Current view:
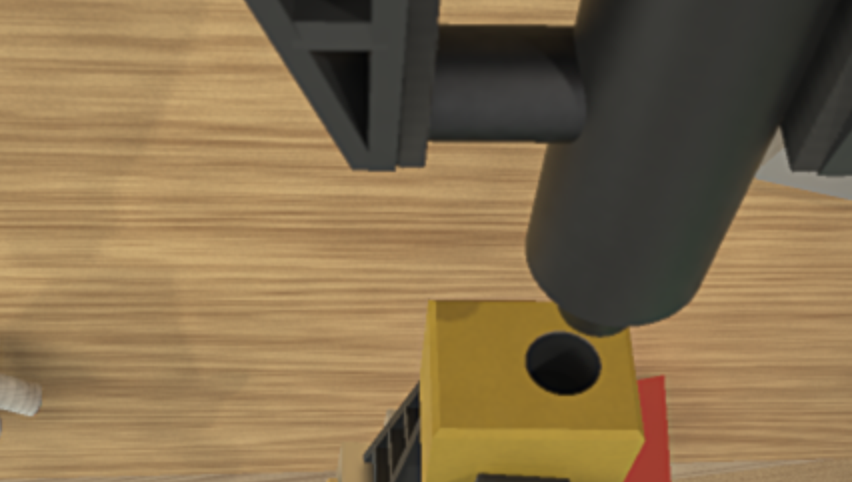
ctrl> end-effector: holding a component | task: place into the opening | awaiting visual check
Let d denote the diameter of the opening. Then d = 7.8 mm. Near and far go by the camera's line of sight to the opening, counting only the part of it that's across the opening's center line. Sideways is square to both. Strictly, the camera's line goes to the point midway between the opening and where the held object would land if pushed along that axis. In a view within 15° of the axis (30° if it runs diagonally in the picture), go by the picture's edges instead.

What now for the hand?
Move the component 1 mm left and 3 mm farther from the camera. Then guide it straight in.
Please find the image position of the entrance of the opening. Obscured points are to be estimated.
(563, 363)
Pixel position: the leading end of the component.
(595, 305)
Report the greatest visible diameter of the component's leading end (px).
81
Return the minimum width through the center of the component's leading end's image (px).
64
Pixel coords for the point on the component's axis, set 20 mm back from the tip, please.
(652, 146)
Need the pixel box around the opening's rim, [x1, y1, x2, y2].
[525, 332, 600, 394]
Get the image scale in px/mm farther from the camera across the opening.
8.0
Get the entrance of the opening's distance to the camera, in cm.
11.2 cm
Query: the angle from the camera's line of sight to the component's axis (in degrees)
38
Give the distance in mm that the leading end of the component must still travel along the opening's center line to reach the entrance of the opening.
14 mm
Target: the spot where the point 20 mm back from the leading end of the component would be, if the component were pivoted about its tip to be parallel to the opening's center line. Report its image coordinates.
(652, 146)
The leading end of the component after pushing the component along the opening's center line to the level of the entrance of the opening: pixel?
(566, 388)
